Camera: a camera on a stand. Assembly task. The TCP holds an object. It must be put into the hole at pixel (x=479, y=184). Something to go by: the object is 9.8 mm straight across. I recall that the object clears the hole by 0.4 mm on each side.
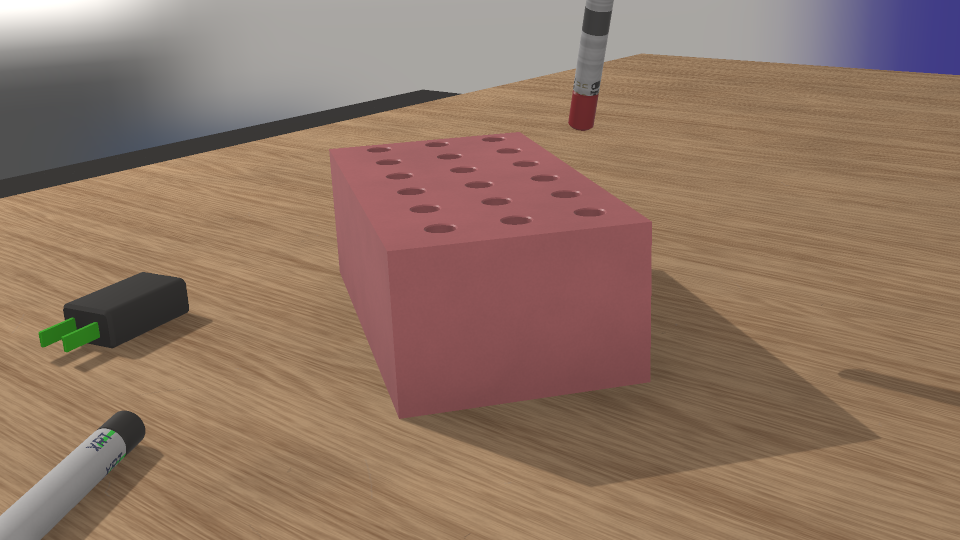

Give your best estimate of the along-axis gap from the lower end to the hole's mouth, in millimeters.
21 mm
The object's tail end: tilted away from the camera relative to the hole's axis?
no
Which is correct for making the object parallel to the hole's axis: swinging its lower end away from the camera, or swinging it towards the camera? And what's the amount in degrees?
towards, 15 degrees
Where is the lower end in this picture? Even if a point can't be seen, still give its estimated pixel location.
[580, 126]
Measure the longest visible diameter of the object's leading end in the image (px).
20 px
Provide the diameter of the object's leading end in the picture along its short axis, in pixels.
9 px
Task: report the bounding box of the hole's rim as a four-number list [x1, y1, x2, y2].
[465, 181, 492, 187]
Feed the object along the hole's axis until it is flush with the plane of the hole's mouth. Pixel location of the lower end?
[581, 178]
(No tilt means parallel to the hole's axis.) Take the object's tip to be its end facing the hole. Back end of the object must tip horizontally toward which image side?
Left
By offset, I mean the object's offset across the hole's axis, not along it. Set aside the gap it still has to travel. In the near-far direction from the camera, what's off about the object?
It's too far from the camera.
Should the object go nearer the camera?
Yes
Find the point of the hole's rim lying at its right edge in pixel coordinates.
[493, 184]
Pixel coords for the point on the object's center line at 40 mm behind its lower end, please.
[595, 26]
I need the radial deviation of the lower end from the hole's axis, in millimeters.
39 mm
